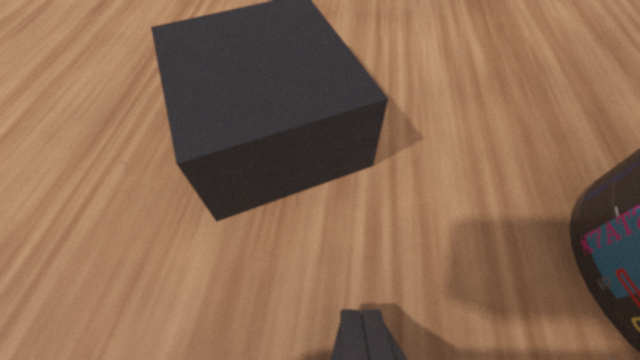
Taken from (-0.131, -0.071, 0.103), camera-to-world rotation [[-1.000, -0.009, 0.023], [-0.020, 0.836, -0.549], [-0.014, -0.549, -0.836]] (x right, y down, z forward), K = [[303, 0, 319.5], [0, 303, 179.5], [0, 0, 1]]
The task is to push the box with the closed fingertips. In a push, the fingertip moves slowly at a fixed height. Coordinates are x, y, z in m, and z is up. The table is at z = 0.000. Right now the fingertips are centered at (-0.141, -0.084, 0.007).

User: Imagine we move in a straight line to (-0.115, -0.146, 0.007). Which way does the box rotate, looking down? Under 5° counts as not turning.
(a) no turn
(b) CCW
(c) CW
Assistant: a

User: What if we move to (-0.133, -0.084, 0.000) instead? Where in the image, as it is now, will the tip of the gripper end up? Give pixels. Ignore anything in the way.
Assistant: (332, 330)
